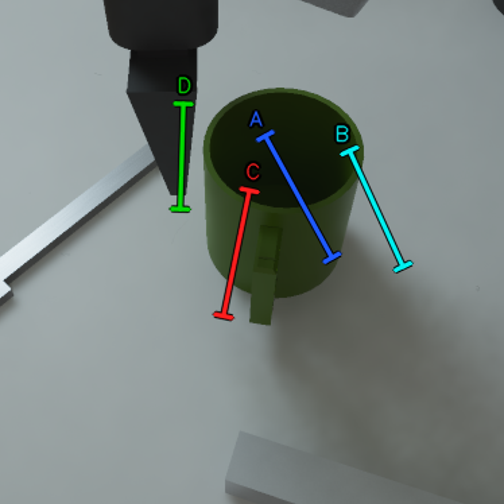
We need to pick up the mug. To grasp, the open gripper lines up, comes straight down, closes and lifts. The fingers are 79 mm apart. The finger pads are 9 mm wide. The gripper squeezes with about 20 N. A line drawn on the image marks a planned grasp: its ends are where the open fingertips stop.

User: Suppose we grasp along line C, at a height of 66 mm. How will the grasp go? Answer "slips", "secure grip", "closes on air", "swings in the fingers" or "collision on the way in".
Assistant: secure grip
